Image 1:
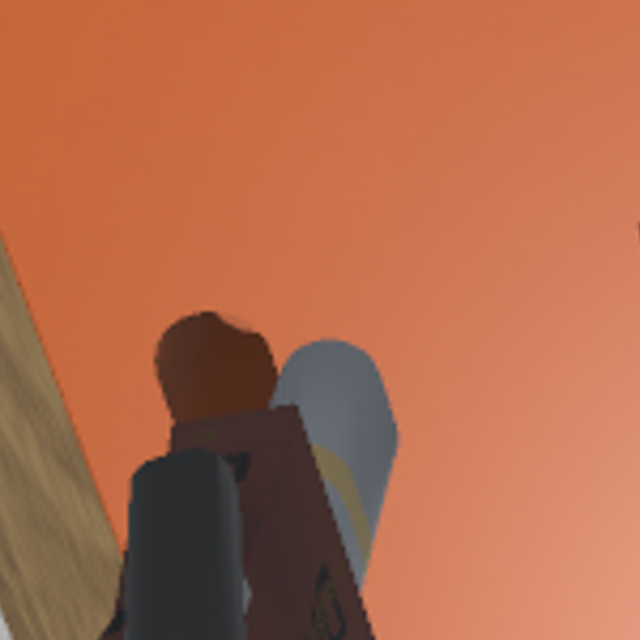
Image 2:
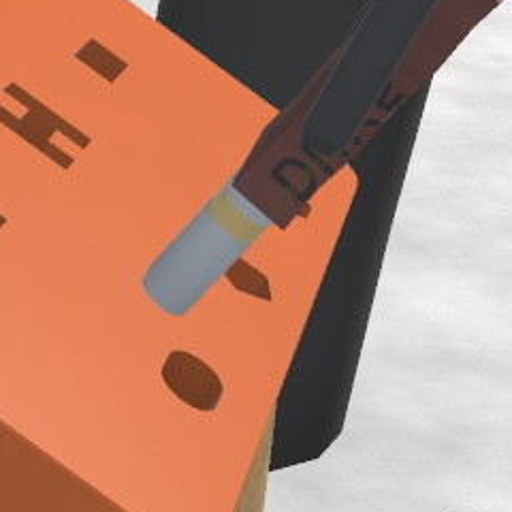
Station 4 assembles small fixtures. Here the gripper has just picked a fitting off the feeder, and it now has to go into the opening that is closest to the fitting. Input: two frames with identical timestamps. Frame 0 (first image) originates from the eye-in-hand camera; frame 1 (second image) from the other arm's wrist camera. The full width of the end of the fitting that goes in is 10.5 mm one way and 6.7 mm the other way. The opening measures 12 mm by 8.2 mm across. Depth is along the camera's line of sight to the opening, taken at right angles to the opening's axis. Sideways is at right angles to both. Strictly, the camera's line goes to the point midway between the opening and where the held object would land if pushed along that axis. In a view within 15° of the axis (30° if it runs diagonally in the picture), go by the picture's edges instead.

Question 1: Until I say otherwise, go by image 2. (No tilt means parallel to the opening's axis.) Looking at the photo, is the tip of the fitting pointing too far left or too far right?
It's pointing too far left.

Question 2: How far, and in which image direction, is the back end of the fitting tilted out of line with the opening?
5.2° to the right

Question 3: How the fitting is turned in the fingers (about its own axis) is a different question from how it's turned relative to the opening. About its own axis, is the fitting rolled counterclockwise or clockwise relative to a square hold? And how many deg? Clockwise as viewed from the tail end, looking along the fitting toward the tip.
0.0 degrees

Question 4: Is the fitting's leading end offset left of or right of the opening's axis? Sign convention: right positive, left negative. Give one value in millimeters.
-9.2

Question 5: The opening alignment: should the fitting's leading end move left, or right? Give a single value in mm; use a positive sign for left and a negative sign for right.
-9.2
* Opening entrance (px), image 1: (222, 389)
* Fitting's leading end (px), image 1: (341, 406)
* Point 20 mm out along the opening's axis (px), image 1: (187, 547)
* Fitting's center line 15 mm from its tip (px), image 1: (302, 536)
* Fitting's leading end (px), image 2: (166, 290)
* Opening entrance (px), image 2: (192, 380)
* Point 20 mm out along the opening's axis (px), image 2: (288, 261)
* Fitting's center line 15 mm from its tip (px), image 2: (248, 203)
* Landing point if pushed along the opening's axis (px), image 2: (128, 339)
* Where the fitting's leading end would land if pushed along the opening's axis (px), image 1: (349, 345)
